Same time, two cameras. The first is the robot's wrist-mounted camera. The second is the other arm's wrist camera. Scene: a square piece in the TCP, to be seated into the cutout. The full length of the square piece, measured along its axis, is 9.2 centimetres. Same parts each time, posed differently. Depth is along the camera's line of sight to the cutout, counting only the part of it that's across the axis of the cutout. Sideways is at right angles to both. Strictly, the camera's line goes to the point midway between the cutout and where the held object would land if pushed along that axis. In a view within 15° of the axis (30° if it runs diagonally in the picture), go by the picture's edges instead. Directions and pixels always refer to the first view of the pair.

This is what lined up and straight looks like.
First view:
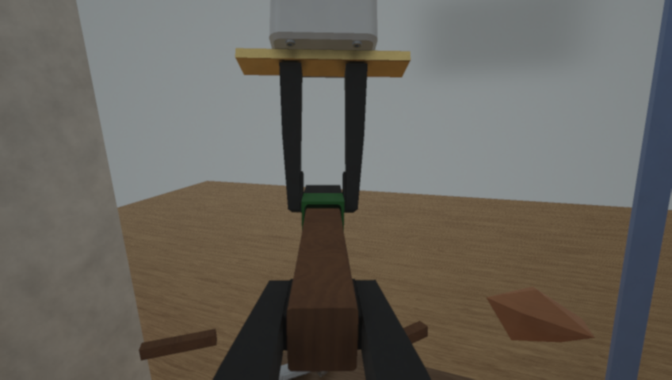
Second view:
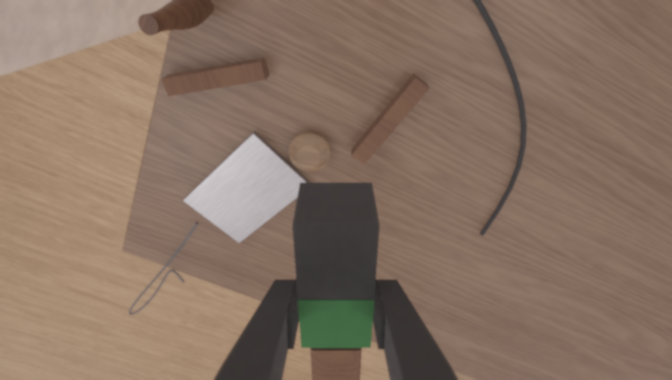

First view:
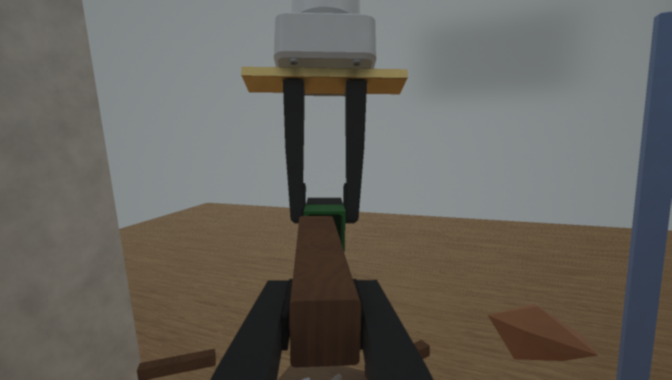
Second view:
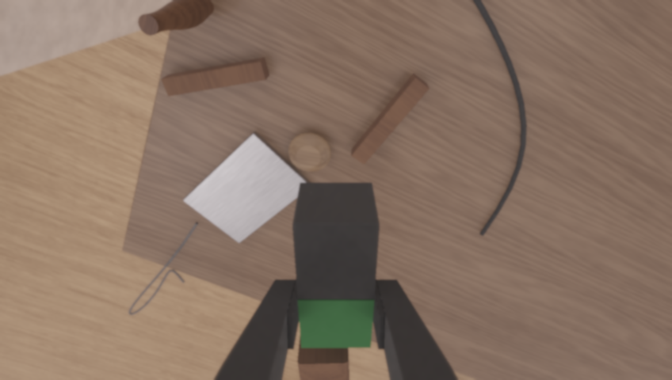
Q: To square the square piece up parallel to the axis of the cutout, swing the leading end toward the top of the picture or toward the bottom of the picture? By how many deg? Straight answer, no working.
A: 0°

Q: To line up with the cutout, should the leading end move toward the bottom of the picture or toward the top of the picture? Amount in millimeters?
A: down, 1.7 mm

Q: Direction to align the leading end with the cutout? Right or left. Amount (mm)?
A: right, 4.1 mm

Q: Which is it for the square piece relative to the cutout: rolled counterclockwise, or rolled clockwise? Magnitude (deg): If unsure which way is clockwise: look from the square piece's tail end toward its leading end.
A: 0°

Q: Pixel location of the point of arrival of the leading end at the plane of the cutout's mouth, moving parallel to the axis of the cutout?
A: (316, 228)

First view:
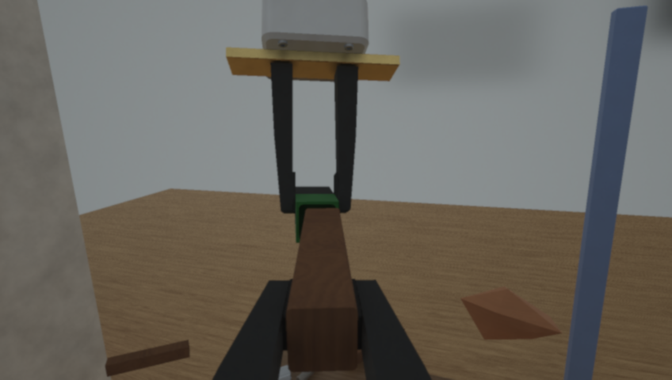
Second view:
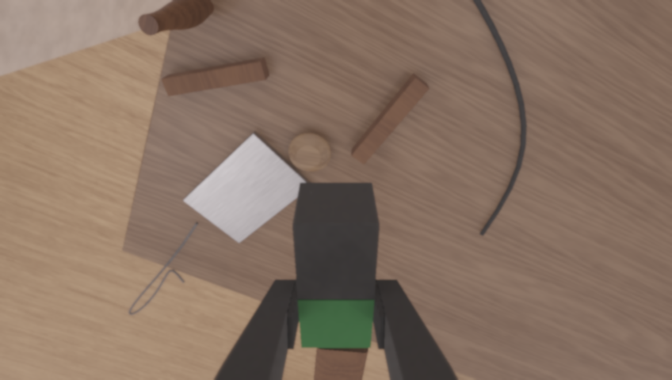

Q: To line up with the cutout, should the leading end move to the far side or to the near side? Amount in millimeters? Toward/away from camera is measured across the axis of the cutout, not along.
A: near side, 0.7 mm

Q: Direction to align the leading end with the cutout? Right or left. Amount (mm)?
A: left, 2.3 mm

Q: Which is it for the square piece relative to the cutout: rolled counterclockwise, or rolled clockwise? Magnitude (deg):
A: counterclockwise, 2°

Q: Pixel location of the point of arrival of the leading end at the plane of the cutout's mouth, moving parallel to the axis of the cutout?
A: (322, 222)

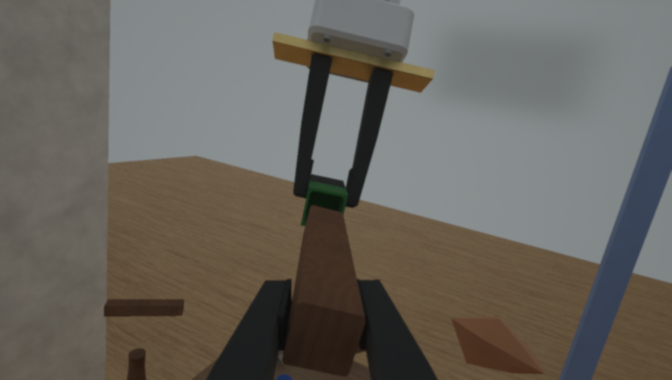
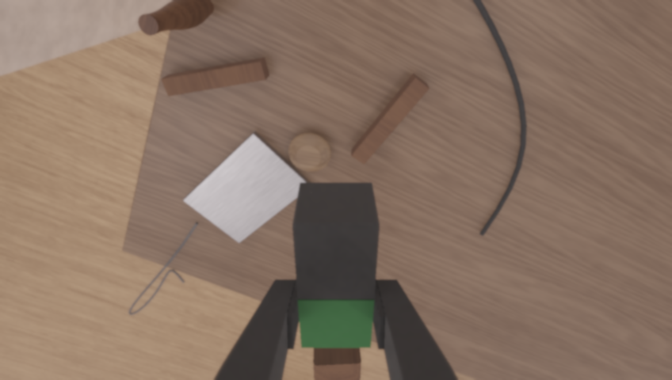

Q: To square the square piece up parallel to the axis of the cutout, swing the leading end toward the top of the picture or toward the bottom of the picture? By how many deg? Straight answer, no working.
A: 0°

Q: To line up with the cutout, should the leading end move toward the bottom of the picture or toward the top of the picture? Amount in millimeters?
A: up, 3.0 mm

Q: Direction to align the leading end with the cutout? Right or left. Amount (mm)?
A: right, 0.5 mm

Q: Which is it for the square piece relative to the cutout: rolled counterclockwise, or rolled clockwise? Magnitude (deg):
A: clockwise, 3°

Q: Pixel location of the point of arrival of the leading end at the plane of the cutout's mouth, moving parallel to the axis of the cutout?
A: (323, 216)

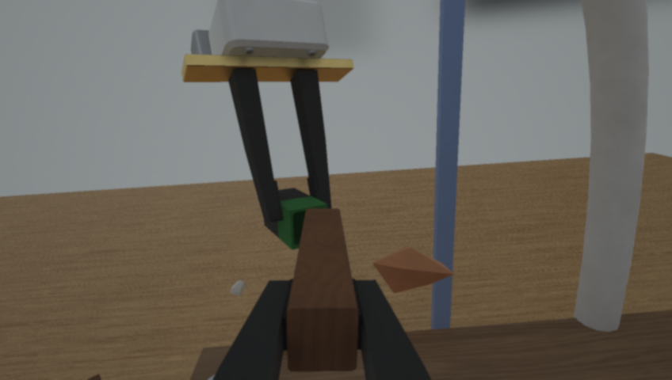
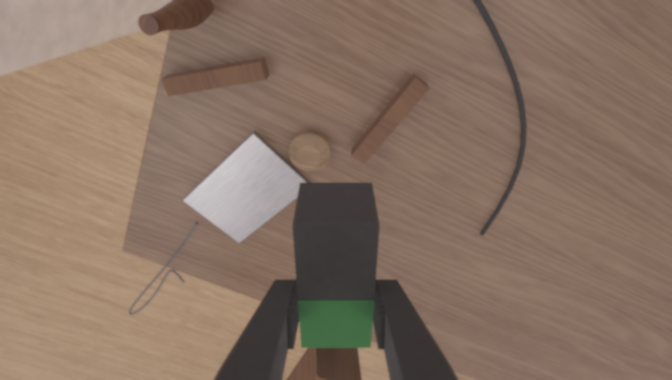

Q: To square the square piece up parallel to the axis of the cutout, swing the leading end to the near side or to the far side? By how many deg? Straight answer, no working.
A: near side, 23°

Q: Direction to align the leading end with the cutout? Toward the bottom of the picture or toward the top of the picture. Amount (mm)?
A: down, 4.3 mm

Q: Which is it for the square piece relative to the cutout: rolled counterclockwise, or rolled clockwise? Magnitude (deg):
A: clockwise, 3°

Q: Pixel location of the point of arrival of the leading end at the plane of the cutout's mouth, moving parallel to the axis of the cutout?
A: (310, 217)
